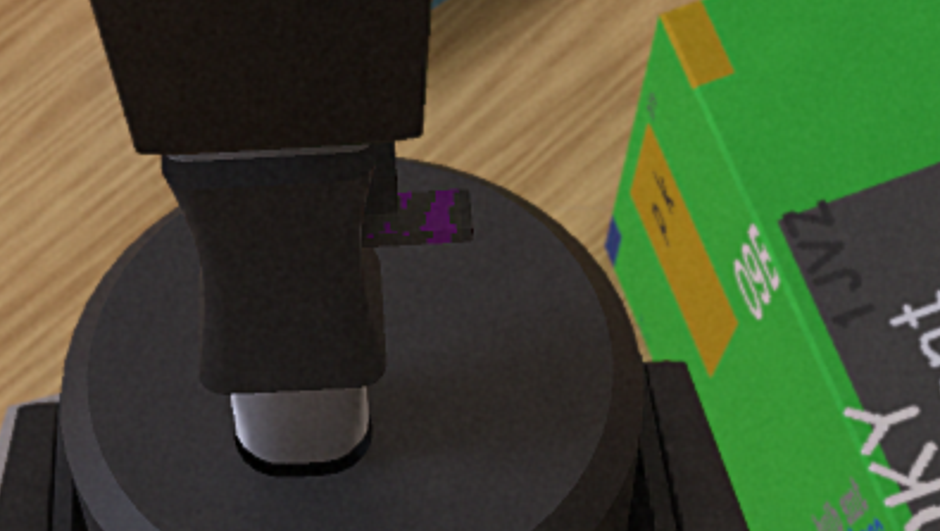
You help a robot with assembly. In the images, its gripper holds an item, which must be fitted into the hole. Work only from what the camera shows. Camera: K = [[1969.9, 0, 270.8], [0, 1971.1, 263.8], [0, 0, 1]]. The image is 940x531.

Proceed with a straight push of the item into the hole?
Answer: Yes. It's lined up and straight, so push it straight in.

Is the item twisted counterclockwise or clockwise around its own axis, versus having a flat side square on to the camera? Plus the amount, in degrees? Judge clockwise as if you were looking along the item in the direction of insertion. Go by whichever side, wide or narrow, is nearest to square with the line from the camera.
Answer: 3.9° clockwise
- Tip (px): [302, 422]
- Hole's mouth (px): [303, 431]
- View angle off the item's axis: 32.8°
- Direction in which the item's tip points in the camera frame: [0.07, 0.60, 0.79]
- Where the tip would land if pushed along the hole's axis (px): [303, 431]
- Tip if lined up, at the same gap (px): [302, 422]
